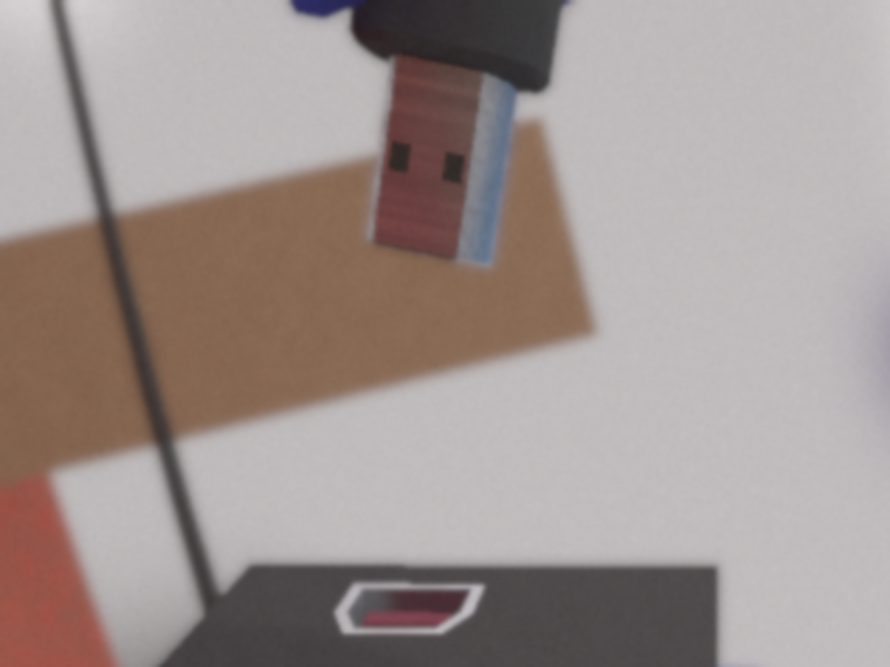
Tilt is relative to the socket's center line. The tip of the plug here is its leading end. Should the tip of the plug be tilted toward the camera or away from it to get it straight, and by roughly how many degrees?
Away from the camera, 8°
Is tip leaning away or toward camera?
toward
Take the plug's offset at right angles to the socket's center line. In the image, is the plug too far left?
No
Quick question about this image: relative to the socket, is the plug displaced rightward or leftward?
It's displaced rightward.
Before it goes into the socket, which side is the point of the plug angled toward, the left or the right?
It's angled toward the left.
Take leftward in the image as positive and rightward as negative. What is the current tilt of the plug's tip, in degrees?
13°
